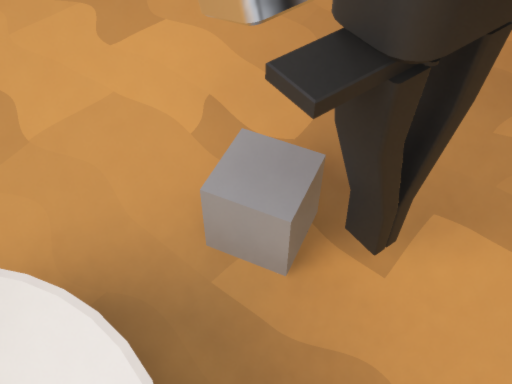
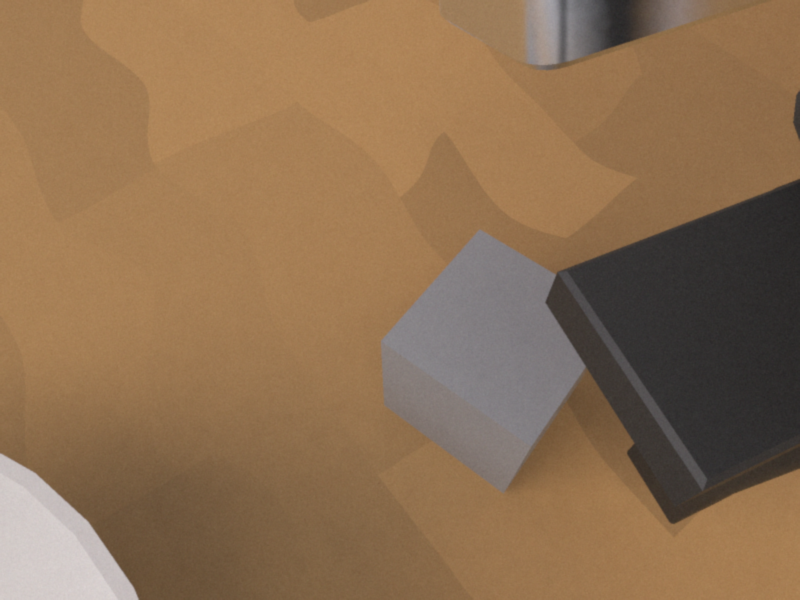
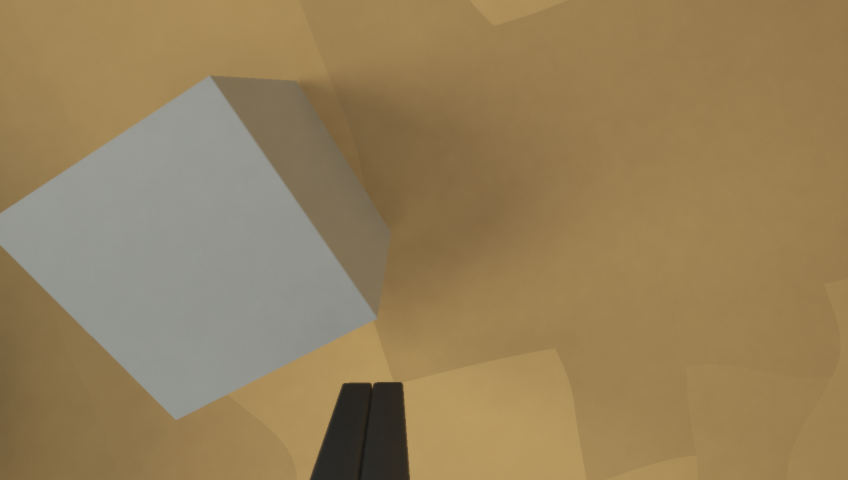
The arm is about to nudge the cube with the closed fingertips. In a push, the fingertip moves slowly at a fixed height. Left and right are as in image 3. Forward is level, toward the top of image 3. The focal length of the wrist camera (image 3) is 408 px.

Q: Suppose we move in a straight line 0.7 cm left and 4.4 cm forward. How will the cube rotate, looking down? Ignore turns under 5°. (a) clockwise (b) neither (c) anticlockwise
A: c

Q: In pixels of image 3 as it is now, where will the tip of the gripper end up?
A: (330, 239)

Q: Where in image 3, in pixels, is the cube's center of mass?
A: (243, 230)

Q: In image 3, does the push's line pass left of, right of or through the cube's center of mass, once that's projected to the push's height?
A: Right of it
